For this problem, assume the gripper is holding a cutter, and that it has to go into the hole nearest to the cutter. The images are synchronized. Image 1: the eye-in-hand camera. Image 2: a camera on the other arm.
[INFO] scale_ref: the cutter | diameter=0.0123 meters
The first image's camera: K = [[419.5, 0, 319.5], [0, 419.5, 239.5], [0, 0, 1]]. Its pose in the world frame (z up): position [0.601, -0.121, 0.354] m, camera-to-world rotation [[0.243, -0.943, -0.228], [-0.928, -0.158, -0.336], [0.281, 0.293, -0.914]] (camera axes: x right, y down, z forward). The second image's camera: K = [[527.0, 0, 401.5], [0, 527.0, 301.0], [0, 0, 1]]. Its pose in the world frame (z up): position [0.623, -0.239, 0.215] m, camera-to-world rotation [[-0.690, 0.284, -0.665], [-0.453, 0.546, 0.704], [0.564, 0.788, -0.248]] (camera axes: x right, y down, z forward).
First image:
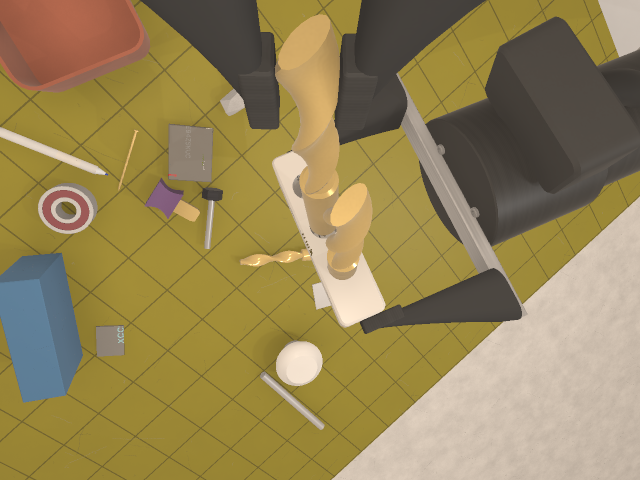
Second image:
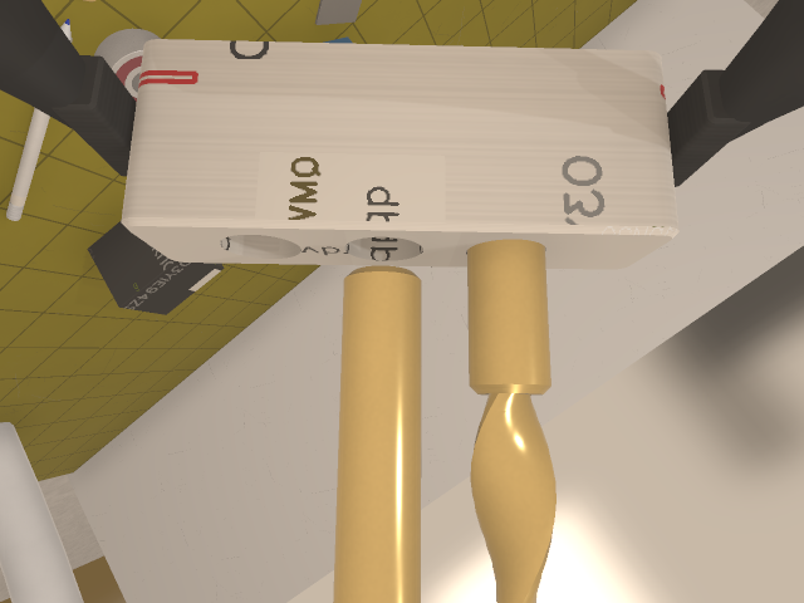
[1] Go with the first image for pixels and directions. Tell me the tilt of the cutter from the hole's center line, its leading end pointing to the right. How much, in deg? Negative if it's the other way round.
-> +0.1
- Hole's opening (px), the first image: [324, 224]
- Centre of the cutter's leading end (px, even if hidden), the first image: [323, 222]
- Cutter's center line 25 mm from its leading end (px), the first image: [321, 204]
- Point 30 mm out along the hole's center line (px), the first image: [321, 203]
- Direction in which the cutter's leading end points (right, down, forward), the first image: [0.04, 0.22, 0.97]
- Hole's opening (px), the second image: [383, 249]
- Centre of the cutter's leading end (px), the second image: [382, 274]
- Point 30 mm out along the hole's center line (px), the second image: [380, 443]
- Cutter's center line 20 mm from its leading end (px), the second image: [380, 402]
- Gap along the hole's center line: 4.0 mm
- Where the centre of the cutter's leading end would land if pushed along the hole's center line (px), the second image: [383, 249]
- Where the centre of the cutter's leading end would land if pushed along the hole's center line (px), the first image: [323, 224]
